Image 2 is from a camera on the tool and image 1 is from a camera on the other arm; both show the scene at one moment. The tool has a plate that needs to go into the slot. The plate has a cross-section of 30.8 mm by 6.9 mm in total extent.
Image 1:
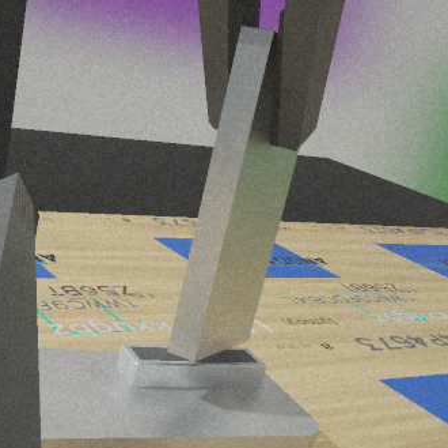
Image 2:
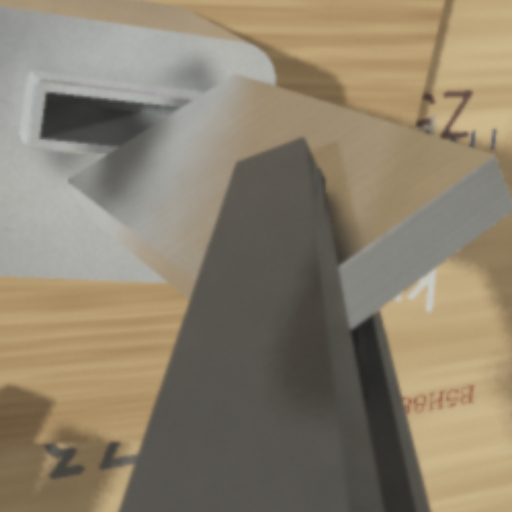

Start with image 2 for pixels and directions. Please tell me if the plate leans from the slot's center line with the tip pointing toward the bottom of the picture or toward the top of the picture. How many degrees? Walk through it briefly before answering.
Tip at [162, 144]
50 mm back along its center line: [314, 223]
If it were straight, that would be at [290, 262]
The difference has a component of 33.2 px toward the top of the picture
At about 8.14 px/mm, that's 33.2 / 8.14 = 4.1 mm
Its tail end leans asin(4.1 / 50) = 5° that way, so its tip points toward the bottom of the picture
=> down, 5°

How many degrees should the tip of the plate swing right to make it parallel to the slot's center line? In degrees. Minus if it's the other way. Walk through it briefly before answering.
Tip at [162, 144]
50 mm back along its center line: [314, 223]
If it were straight, that would be at [290, 262]
The difference has a component of 26.0 px right
At about 8.17 px/mm, that's 26.0 / 8.17 = 3.2 mm
Its tail end leans asin(3.2 / 50) = 4° that way, so its tip points left
=> 4

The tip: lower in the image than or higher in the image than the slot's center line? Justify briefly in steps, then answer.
Tip at [162, 144], slot at [144, 126]
Gap along the axis ≈ 3.0 mm
Pushed straight in, it lands at [157, 139]
Its miss has a component of 14.4 px toward the bottom of the picture
Scale that way ≈ 6.27 px/mm
Offset = 14.4 / 6.27 = 2.3 mm
=> lower

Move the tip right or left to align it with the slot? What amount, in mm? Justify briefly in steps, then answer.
Tip at [162, 144], slot at [144, 126]
Gap along the axis ≈ 3.0 mm
Pushed straight in, it lands at [157, 139]
Its miss has a component of 12.1 px right
Scale that way ≈ 6.35 px/mm
Offset = 12.1 / 6.35 = 1.9 mm
=> left, 1.9 mm

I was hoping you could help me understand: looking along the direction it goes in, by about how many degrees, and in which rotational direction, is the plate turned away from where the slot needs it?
37° counterclockwise

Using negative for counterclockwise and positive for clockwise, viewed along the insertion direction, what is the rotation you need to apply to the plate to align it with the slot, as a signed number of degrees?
+37°
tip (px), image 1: [210, 346]
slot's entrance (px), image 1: [195, 354]
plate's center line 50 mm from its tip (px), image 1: [264, 126]
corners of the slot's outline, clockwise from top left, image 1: [129, 346], [244, 350], [258, 362], [140, 360]
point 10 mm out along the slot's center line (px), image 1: [204, 315]
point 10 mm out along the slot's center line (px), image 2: [163, 143]
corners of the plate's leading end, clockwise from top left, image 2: [65, 180], [234, 73], [253, 110], [88, 217]
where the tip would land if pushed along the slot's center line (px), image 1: [207, 358]

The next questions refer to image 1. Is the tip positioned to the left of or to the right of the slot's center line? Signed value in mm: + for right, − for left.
3.0

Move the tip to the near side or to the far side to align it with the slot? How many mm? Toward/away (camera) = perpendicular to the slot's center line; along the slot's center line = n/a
far side, 0.4 mm

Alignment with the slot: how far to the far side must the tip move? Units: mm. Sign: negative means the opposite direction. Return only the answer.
0.4

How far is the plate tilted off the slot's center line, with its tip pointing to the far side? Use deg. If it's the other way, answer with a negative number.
-6

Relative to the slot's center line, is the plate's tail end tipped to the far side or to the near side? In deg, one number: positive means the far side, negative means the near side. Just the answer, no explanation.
6
